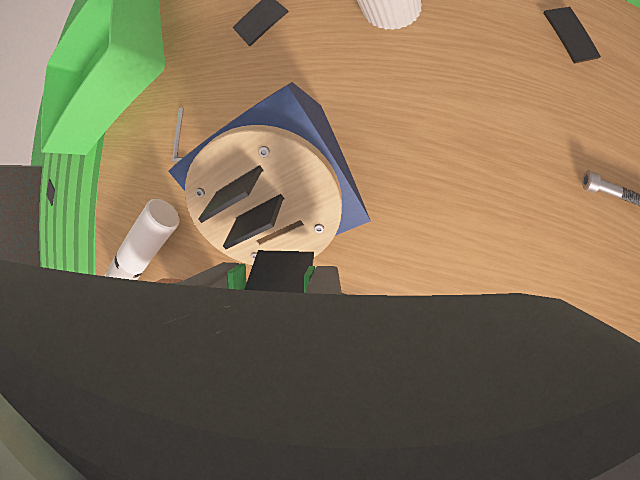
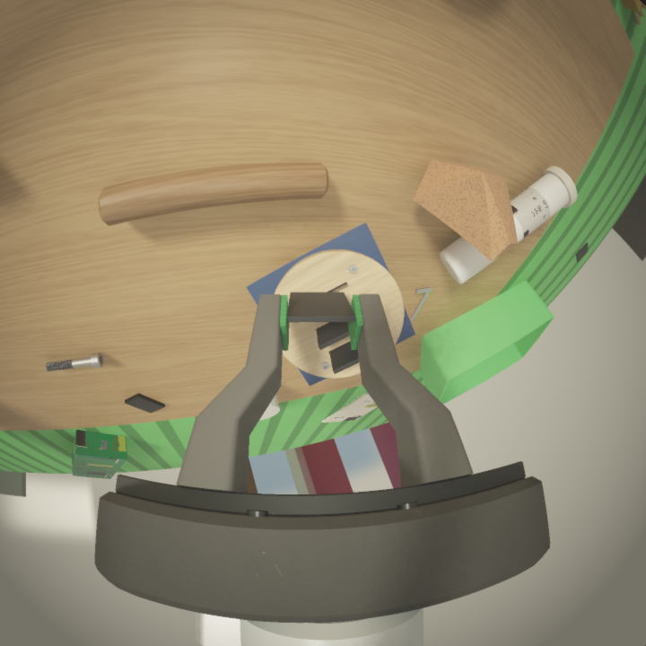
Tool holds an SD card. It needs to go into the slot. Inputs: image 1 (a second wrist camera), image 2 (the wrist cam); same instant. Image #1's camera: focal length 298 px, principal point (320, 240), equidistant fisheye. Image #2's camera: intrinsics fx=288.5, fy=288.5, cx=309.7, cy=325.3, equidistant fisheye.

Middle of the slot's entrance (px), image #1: (278, 233)
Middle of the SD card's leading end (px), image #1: (285, 252)
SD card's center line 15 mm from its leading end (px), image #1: (279, 278)
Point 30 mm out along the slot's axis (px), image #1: (263, 283)
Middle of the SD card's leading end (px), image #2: (317, 294)
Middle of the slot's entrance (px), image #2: (325, 296)
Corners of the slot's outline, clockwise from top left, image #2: (301, 305), (346, 282), (348, 286), (304, 309)
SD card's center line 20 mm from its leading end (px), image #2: (319, 308)
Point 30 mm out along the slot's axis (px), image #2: (330, 318)
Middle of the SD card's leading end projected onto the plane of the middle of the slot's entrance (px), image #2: (316, 289)
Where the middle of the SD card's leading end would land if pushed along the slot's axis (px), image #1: (289, 239)
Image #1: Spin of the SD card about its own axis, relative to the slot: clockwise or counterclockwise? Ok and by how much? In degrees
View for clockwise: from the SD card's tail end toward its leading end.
28° clockwise
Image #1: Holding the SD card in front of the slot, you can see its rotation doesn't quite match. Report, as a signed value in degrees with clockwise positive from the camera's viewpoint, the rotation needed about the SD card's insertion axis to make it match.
-28 degrees
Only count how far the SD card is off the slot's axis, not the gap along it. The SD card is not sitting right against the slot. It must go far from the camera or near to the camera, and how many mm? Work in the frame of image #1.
Near to the camera, by 1.9 mm.
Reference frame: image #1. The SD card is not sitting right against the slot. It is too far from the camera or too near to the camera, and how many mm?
Too far from the camera, by 1.9 mm.
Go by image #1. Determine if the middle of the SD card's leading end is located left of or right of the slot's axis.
Right
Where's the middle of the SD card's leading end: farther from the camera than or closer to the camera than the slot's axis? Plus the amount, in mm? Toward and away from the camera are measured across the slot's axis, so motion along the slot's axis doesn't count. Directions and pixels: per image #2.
4.3 mm closer
